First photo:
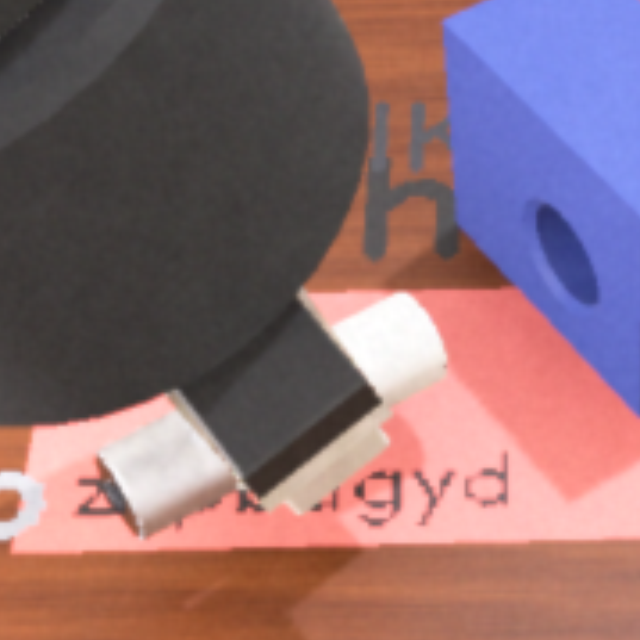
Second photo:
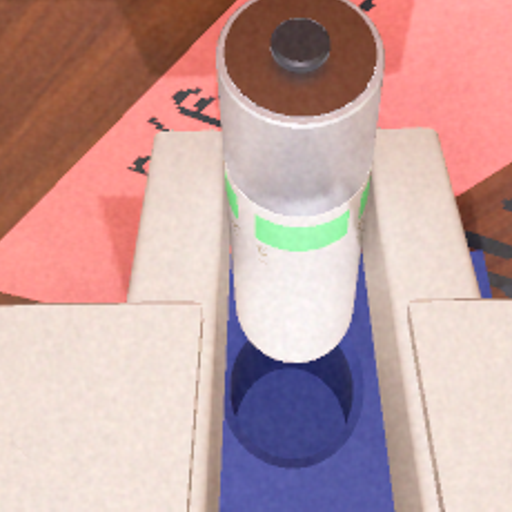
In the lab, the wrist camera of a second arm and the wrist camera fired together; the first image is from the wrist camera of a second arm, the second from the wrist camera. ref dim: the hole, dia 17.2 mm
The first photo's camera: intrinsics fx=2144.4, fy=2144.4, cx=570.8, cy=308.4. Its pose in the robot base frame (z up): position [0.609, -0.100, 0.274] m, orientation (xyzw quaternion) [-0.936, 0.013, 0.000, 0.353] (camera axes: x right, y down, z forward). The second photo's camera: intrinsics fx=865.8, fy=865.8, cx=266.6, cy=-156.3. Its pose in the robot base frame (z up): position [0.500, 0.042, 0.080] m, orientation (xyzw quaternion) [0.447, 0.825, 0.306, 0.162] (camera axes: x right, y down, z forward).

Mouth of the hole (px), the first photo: (560, 259)
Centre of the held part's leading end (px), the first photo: (423, 335)
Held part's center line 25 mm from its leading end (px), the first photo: (274, 413)
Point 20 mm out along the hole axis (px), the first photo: (449, 317)
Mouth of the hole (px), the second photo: (291, 382)
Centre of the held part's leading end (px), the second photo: (294, 299)
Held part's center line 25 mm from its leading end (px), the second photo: (296, 196)
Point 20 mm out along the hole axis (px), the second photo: (292, 324)
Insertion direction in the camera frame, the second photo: [0.01, 0.76, 0.65]
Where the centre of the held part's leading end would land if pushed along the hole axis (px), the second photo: (292, 372)
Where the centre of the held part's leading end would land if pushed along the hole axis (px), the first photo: (559, 263)
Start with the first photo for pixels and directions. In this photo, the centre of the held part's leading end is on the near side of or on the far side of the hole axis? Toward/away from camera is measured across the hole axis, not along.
Far side
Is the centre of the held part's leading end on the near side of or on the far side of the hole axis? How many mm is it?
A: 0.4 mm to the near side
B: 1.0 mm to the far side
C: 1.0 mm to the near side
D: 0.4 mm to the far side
B
